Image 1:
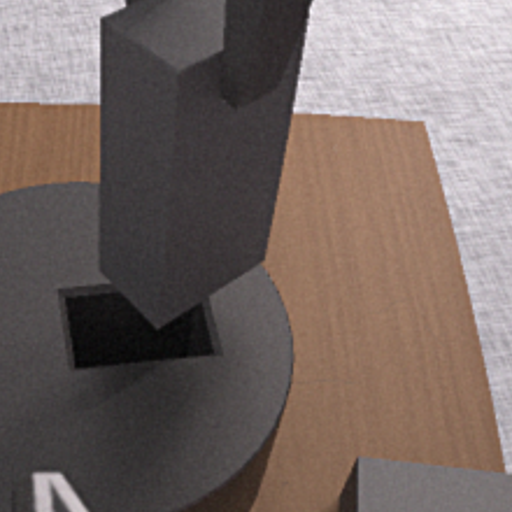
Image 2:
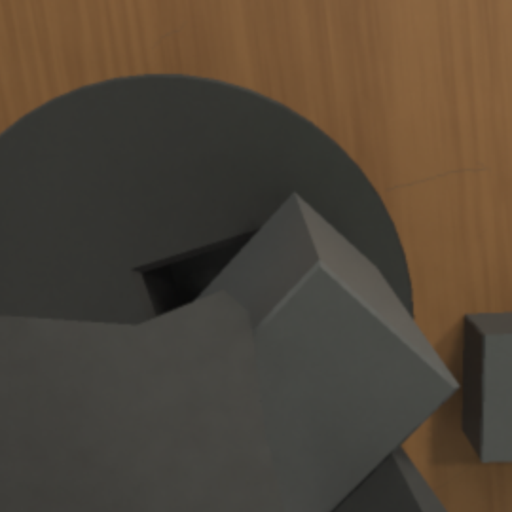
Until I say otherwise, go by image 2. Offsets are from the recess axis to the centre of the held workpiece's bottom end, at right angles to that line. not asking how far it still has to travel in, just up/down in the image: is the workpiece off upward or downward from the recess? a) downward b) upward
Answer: b
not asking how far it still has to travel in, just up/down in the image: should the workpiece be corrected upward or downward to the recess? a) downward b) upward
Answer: a
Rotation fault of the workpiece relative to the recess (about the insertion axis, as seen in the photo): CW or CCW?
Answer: CCW
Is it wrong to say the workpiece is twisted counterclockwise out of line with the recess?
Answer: No
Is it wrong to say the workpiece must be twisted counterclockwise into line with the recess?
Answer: Yes
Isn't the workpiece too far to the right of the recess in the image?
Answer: Yes
